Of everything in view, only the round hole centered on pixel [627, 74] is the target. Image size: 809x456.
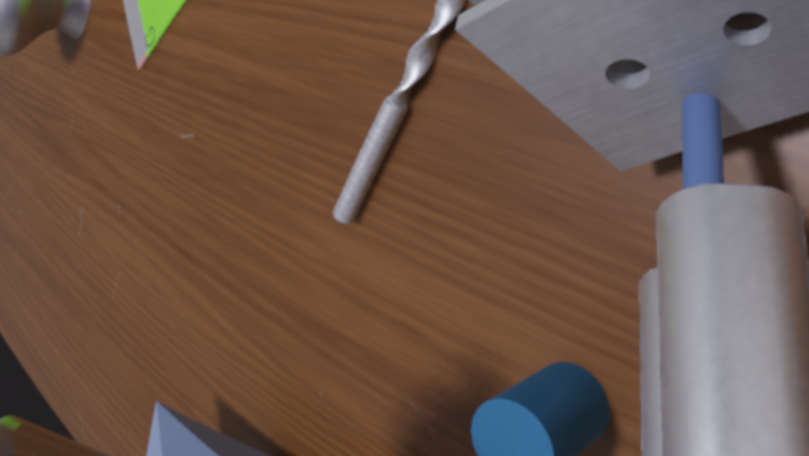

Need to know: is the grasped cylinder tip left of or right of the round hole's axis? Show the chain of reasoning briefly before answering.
Tip at [701, 105], round hole at [627, 74]
Gap along the axis ≈ 0.2 mm
Pushed straight in, it lands at [701, 104]
Its miss has a component of 72.9 px right
Scale that way ≈ 8.51 px/mm
Offset = 72.9 / 8.51 = 8.6 mm
Answer: right
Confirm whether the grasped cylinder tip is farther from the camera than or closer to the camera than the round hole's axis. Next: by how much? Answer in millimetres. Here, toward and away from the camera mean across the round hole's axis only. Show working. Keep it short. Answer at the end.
Tip at [701, 105], round hole at [627, 74]
Gap along the axis ≈ 0.2 mm
Pushed straight in, it lands at [701, 104]
Its miss has a component of 31.2 px farther from the camera
Scale that way ≈ 5.42 px/mm
Offset = 31.2 / 5.42 = 5.8 mm
Answer: farther, 5.8 mm
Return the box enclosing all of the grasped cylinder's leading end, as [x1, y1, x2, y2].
[682, 93, 720, 117]
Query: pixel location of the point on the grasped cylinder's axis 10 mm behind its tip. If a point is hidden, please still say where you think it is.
[703, 174]
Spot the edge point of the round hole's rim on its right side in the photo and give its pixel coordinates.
[650, 73]
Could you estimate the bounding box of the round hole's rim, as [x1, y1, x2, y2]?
[605, 59, 649, 88]
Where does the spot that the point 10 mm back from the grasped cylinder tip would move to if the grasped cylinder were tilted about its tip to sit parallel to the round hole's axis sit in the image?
[704, 173]
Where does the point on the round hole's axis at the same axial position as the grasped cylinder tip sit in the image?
[627, 75]
